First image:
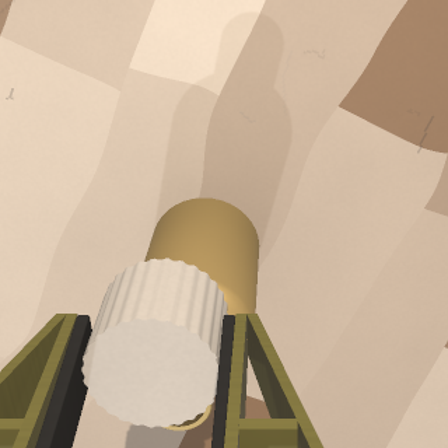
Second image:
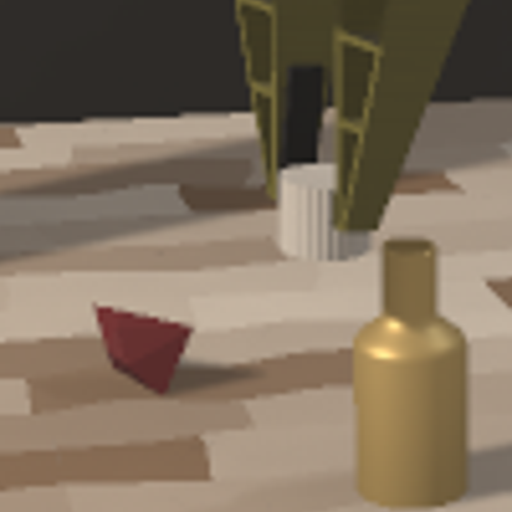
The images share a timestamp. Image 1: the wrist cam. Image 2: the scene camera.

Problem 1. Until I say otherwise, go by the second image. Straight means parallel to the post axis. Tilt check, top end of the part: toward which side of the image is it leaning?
Right
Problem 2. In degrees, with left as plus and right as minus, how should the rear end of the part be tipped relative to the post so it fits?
+2.3°
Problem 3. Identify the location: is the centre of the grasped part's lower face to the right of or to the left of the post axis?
left
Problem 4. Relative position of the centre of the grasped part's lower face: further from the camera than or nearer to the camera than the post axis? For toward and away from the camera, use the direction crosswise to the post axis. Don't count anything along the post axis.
nearer
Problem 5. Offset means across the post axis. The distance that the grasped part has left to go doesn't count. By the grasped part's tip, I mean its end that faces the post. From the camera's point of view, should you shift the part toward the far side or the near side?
The far side
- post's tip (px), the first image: (176, 403)
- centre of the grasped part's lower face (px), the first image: (165, 311)
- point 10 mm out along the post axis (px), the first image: (169, 445)
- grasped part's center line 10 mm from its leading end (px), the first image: (156, 352)
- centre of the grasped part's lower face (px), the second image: (325, 246)
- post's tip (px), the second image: (408, 245)
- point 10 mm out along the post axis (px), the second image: (407, 199)
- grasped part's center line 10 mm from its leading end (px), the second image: (325, 199)
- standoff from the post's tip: 3.8 mm
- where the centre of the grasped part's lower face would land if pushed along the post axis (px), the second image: (325, 264)
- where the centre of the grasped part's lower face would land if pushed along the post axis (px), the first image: (169, 298)
